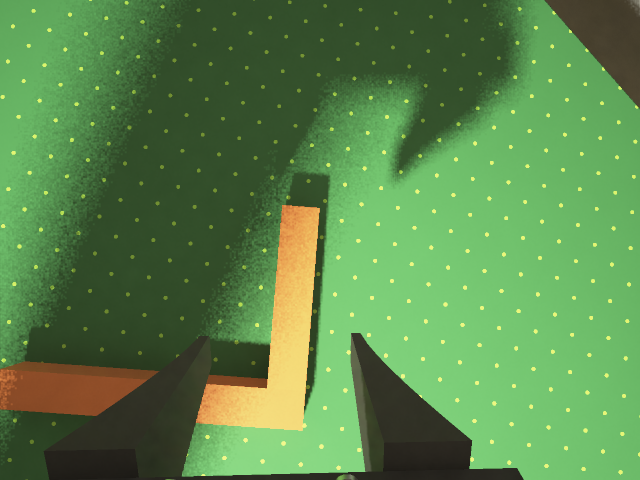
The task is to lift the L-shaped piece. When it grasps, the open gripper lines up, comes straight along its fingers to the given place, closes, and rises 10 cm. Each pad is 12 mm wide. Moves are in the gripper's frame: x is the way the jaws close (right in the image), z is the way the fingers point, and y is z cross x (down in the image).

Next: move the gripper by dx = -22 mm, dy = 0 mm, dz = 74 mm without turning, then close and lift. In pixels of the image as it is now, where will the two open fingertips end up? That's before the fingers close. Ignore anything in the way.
(195, 277) and (293, 276)

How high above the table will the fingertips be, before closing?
11 mm

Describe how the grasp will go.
A finger hits the L-shaped piece on the way in.

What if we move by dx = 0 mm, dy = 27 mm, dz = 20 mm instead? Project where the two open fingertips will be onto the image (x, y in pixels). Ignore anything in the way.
(224, 383) and (345, 380)

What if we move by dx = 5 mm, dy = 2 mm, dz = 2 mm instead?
(225, 351) and (363, 348)
